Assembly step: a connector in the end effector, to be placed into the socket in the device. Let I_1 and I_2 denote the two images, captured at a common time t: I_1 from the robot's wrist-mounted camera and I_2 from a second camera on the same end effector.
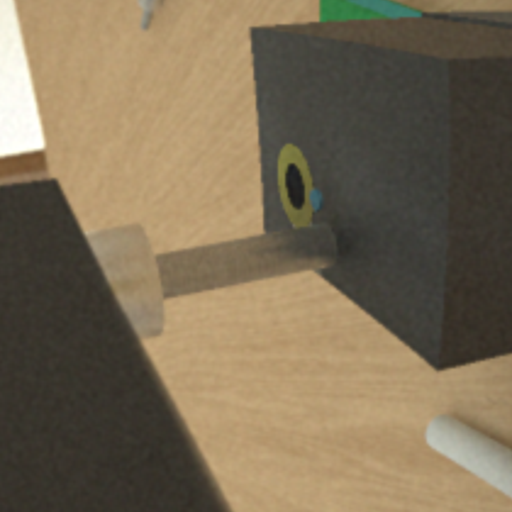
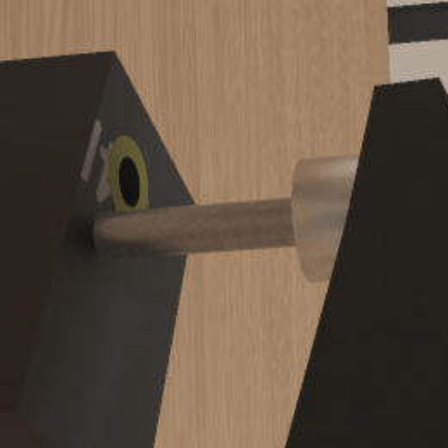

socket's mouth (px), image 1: (295, 186)
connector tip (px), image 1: (333, 243)
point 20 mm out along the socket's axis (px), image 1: (101, 216)
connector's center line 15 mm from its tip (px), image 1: (180, 273)
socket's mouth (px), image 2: (129, 182)
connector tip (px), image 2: (97, 237)
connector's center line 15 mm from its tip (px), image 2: (271, 223)
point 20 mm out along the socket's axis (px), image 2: (342, 166)
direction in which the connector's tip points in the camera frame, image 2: [-0.99, 0.07, 0.14]
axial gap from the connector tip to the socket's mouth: 0.2 mm
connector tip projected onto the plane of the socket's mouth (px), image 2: (95, 237)
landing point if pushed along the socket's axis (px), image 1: (334, 243)

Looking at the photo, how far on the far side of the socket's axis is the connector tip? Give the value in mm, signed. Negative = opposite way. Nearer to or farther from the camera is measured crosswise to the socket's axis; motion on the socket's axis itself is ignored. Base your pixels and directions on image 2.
-7.9

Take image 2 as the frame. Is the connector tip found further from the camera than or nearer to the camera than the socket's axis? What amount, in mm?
nearer, 7.9 mm
